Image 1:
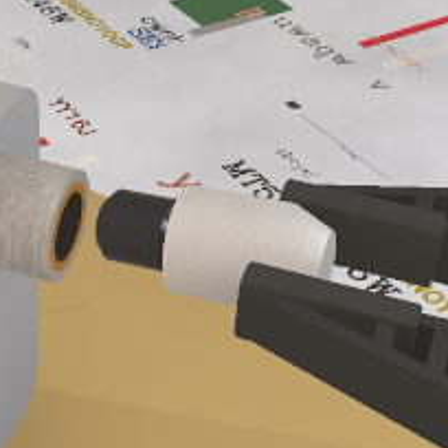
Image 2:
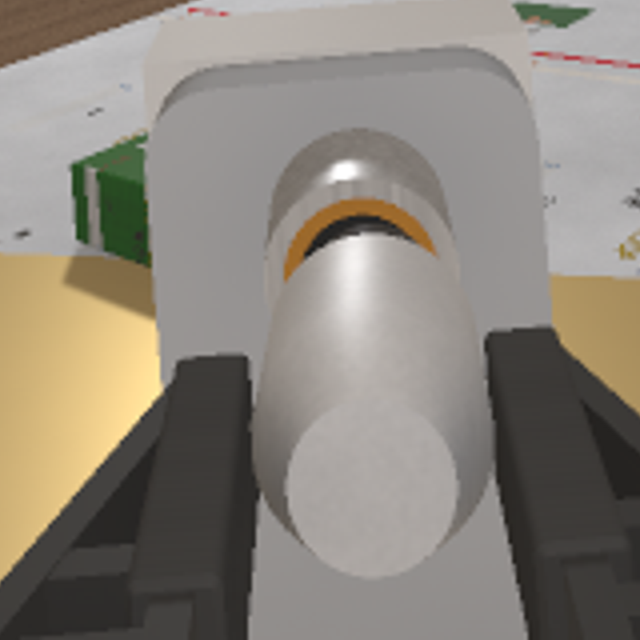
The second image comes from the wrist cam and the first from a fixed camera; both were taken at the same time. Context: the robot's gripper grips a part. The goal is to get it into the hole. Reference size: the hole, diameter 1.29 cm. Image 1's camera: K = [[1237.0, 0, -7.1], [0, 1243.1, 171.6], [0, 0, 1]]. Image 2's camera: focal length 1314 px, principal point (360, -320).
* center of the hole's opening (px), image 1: (68, 226)
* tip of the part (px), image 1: (105, 222)
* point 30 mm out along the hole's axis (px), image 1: (233, 270)
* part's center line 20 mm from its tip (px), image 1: (215, 244)
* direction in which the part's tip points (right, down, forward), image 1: [-0.89, -0.17, 0.42]
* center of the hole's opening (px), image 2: (361, 275)
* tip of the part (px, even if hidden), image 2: (373, 282)
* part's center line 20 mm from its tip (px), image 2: (372, 370)
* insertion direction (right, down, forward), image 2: [-0.02, 0.00, 1.00]
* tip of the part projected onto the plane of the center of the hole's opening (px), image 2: (371, 254)
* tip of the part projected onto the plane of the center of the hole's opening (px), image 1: (71, 213)
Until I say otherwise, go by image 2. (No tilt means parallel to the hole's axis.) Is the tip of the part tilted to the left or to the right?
The tip is tilted to the right.
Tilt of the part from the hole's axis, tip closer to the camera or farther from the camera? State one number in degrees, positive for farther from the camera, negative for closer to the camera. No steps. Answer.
4.9
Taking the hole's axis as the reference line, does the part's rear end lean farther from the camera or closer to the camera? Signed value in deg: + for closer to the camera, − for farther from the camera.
4.9
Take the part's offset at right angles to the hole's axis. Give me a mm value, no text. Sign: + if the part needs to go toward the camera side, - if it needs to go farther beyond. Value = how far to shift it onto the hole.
-2.1
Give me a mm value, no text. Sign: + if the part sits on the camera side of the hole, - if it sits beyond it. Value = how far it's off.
2.1
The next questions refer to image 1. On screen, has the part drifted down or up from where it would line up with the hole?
Up
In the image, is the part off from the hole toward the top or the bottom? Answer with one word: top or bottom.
top
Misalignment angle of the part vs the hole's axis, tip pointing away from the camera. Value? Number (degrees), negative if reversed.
4.4
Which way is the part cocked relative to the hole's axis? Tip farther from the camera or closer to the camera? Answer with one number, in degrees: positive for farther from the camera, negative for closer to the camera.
4.4
